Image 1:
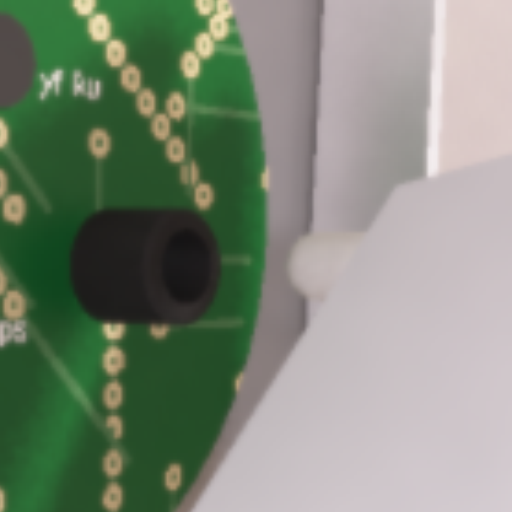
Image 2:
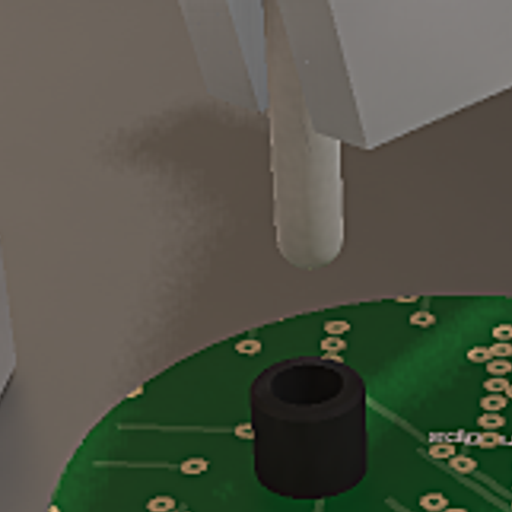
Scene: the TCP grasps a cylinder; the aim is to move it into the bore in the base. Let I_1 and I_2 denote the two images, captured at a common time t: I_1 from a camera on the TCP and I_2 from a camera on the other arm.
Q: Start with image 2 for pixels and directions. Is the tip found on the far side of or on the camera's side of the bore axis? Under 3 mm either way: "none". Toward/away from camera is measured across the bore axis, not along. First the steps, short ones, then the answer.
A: Image 2: tip at (311,264), bore at (306,384)
Image 1: tip at (293,266), bore at (186,266)
Let g be the gap along the axis, d the offset away from image 2's camera, and s the offset to the right in image 2
s ≈ 0.7 mm
In image 2 it looks 8.0 mm out along the axis: 0.84 g + 0.54 d = 8.0
In image 1 it looks -0.1 mm across the axis (down is positive): 0.99 d + 0.15 s = -0.1
Solving: g = 9.7 mm, d = -0.2 mm
Final answer: none
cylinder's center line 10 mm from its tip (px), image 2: (304,129)
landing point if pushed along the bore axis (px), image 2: (317,385)
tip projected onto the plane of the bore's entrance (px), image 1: (179,265)
